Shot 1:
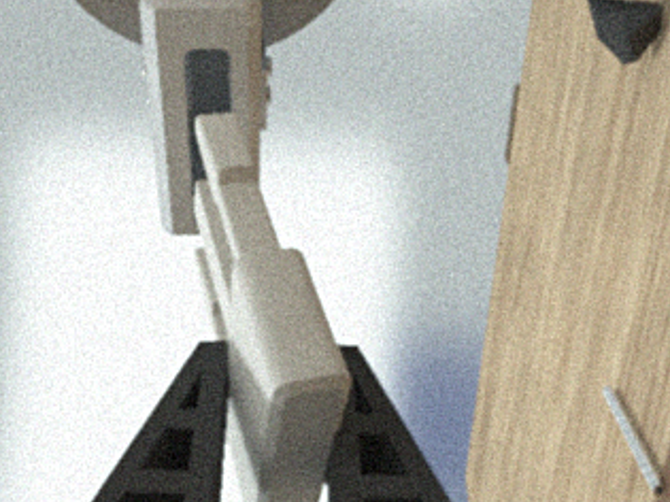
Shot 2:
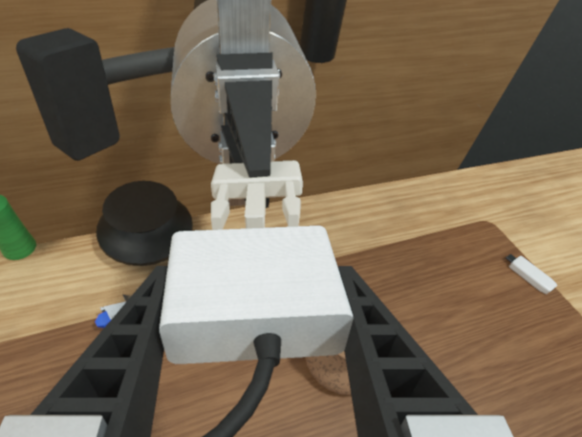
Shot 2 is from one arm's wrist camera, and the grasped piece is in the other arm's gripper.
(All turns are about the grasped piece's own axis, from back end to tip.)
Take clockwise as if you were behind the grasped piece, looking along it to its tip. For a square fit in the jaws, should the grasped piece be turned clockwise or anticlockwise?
anticlockwise
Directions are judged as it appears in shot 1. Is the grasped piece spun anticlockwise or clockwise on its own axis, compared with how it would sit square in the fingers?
clockwise
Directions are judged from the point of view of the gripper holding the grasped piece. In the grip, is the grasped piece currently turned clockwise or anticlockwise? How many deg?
clockwise, 4°
